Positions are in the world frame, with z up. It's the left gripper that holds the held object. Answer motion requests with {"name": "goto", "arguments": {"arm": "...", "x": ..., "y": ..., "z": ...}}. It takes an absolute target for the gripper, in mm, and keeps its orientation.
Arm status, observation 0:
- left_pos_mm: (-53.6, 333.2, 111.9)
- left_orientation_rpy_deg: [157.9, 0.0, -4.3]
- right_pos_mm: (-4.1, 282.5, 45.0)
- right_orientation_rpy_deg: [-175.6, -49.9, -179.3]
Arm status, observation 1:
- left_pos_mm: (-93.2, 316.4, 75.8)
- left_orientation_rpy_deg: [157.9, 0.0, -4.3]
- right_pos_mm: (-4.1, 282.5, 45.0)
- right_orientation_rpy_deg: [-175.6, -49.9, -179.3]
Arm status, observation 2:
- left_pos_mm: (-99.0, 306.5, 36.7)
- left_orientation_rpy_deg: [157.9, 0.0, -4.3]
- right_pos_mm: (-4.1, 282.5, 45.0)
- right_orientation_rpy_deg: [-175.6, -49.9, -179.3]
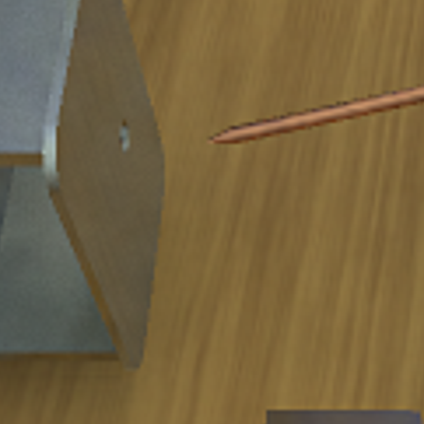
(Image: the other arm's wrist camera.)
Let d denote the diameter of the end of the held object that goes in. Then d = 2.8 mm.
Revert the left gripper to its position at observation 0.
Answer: {"name": "goto", "arguments": {"arm": "left", "x": -53.6, "y": 333.2, "z": 111.9}}
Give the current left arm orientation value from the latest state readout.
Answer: [157.9, 0.0, -4.3]
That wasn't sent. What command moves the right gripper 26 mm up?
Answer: {"name": "goto", "arguments": {"arm": "right", "x": -4.1, "y": 282.5, "z": 71.0}}
